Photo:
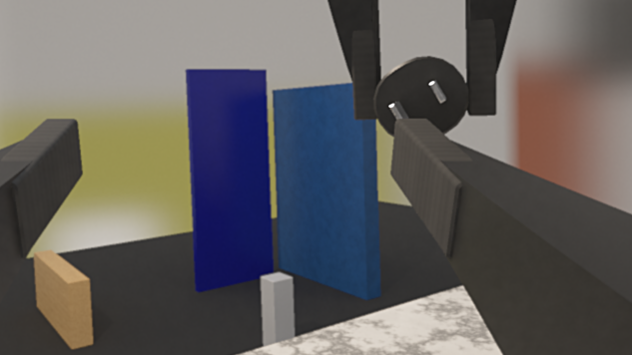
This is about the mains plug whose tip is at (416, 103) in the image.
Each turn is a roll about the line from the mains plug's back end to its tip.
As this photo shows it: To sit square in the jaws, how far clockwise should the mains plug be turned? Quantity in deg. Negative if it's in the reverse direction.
+28
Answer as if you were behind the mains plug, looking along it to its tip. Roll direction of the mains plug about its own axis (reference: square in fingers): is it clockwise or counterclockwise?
Clockwise
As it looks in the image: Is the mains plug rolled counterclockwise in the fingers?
Yes
